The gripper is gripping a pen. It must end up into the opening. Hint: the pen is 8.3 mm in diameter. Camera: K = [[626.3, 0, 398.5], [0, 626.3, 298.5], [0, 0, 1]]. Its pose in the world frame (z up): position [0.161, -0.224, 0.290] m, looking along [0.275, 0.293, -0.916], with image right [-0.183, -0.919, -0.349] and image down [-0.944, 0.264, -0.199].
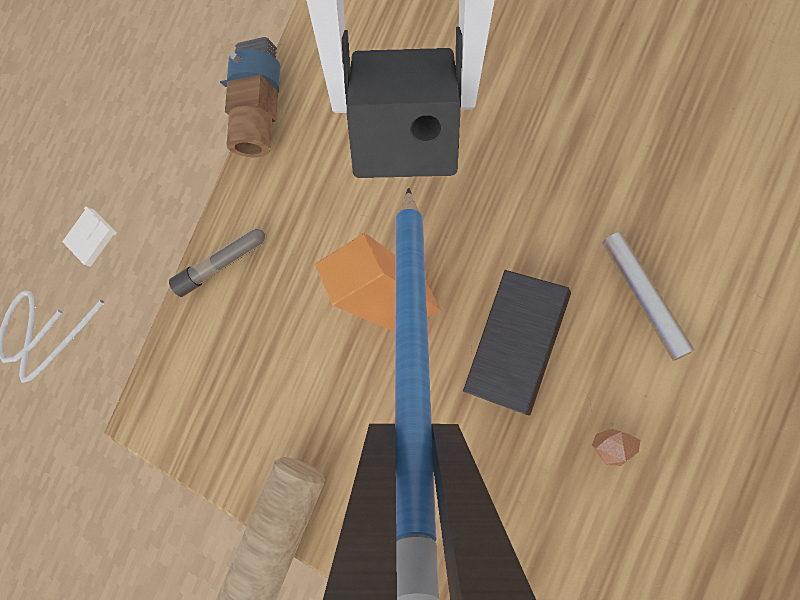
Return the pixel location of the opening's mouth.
[426, 129]
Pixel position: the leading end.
[408, 188]
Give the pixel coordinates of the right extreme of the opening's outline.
[441, 128]
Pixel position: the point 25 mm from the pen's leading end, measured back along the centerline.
[409, 243]
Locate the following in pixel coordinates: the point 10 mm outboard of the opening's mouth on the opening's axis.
[427, 148]
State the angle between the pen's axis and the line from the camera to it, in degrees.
38.4
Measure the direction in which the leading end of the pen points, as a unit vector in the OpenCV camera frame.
[0.00, -0.75, 0.66]
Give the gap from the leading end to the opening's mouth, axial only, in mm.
10
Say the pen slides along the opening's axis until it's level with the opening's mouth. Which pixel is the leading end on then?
[408, 169]
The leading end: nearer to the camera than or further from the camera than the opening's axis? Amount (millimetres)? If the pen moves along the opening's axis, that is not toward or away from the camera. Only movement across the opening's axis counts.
15 mm further
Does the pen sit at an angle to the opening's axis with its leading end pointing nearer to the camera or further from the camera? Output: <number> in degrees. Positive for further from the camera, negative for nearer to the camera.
-0.1
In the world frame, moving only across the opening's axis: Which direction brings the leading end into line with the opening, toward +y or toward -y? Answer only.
-y
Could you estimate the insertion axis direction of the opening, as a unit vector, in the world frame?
[0.89, 0.00, -0.46]
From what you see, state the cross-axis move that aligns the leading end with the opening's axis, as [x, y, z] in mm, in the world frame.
[5.4, -11.0, 10.5]
